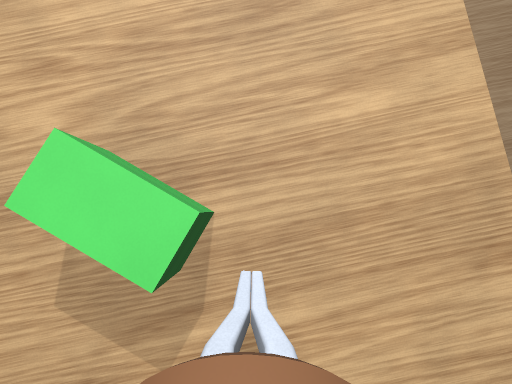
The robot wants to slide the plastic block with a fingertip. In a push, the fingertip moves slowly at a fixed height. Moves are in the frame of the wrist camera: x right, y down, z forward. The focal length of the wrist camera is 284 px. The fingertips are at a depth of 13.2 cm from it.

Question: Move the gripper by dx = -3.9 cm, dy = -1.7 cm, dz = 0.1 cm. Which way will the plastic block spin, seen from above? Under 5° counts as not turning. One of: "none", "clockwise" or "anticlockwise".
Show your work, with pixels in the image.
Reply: The push goes from [251, 279] to [167, 242].
In the image, it goes mostly left.
The center of mass is at [126, 209]. Projected to the push's height, it's at [139, 209].
The push's line passes below the center of mass.
Pushing left, below the center of mass, turns it clockwise.
Answer: clockwise
